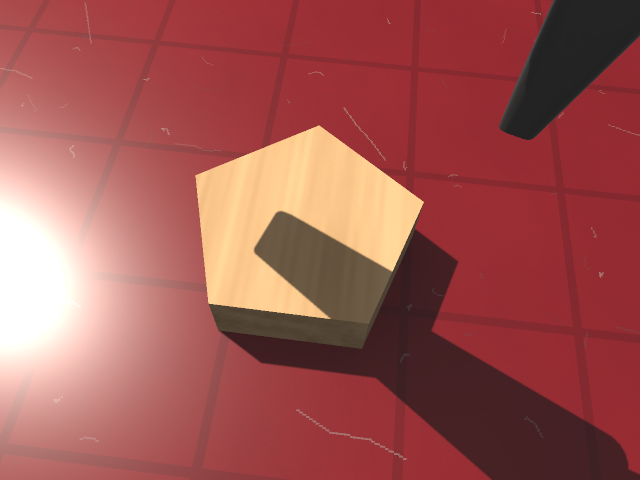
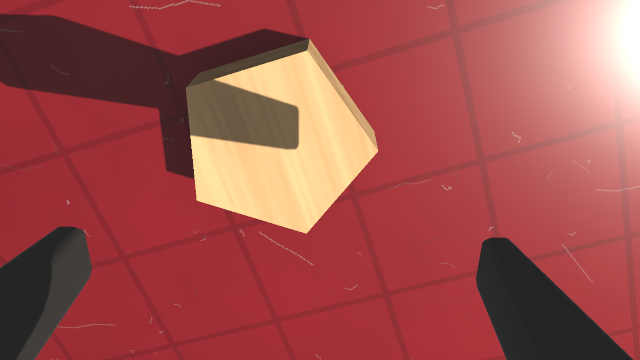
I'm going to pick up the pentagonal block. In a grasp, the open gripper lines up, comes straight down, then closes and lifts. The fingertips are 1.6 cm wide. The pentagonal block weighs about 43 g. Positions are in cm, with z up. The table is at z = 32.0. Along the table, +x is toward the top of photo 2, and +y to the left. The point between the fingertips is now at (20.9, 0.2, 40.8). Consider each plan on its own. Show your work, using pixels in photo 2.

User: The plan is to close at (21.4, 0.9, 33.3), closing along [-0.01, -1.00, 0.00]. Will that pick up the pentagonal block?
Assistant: Open fingertips: (149, 131) and (412, 136)
Their height above the table: 1.3 cm
Way in: clear.
The fingers overlap it by 0.7 cm from their tips.
Width at the pads: 6.8 cm
Once gripped, the pads press on it head-on.
Weight: about 43 g
Center of mass: (277, 138), 0.4 cm horizontally from the middle of where it's gripped
The pads can hold that.
Answer: Yes

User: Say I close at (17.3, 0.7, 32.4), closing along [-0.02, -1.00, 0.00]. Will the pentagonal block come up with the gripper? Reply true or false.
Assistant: Open fingertips: (173, 212) and (405, 218)
Their height above the table: 0.4 cm
Way in: clear.
The fingers overlap it by 1.7 cm from their tips.
They only catch its edge, so the first finger pushes it aside.
Answer: false

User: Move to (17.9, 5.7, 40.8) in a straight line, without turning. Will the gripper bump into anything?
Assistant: Path of the gripper's tip: (283, 256) to (90, 344)
Height above the table: 8.8 cm to 8.8 cm
Nothing is in the way.
Answer: No.

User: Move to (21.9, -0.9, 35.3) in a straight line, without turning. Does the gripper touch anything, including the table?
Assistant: Path of the gripper's tip: (283, 256) to (327, 140)
Height above the table: 8.8 cm to 3.3 cm
Nothing is in the way.
Answer: No.

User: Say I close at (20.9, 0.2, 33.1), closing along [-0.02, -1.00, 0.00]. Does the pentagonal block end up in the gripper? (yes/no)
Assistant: Open fingertips: (170, 140) and (428, 146)
Their height above the table: 1.1 cm
Way in: clear.
The fingers overlap it by 1.0 cm from their tips.
Width at the pads: 6.8 cm
Once gripped, the pads press on it head-on.
Weight: about 43 g
Center of mass: (277, 138), 0.3 cm horizontally from the middle of where it's gripped
The pads can hold that.
Answer: yes
